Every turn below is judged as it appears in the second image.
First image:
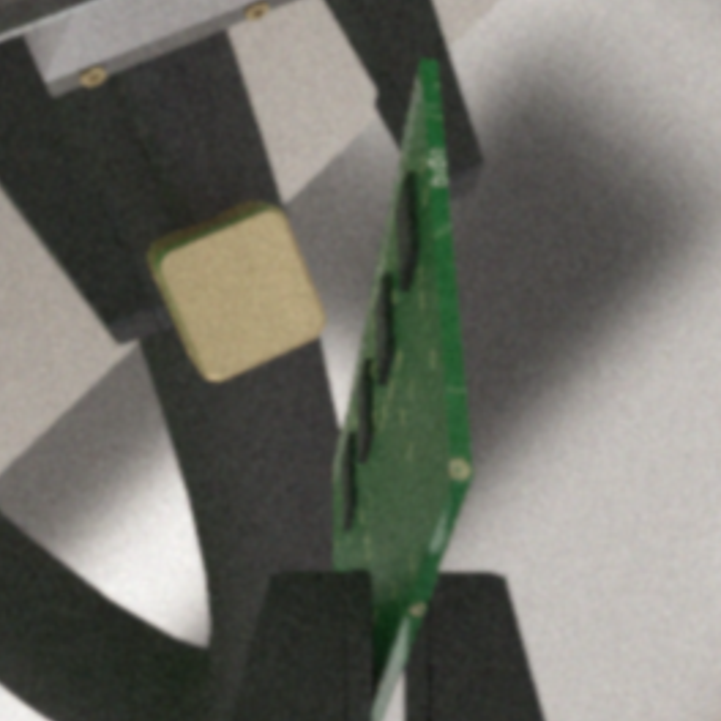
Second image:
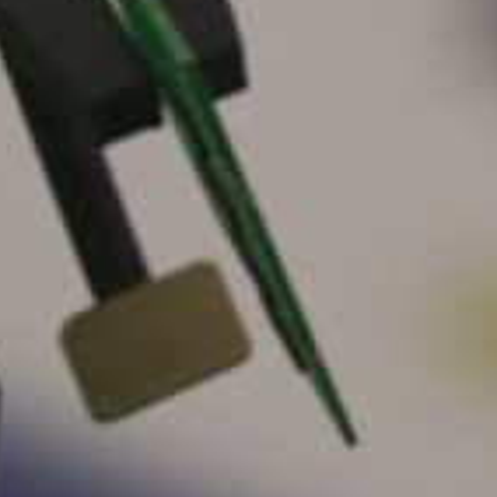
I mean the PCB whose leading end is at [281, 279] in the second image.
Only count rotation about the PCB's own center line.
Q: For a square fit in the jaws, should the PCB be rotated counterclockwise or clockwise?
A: Clockwise
